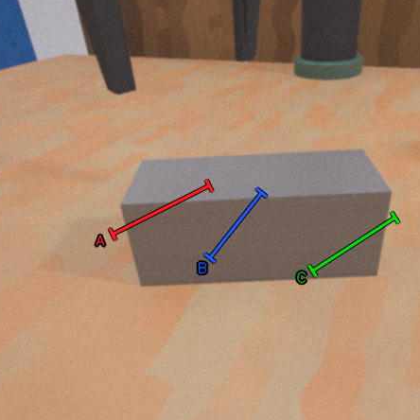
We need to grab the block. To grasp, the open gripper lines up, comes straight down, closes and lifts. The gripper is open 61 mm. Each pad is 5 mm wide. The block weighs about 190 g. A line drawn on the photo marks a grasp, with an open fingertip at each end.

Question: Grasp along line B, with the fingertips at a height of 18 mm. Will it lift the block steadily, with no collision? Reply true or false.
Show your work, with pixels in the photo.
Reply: Open fingertips: (209, 258) and (261, 192)
Way in: clear.
The fingers overlap it by 26 mm from their tips.
Width at the pads: 49 mm
Once gripped, the pads press on it about 25° from head-on.
Weight: about 190 g
Center of mass: (255, 215), 9 mm horizontally from the middle of where it's gripped
The pads can hold that.
Answer: true
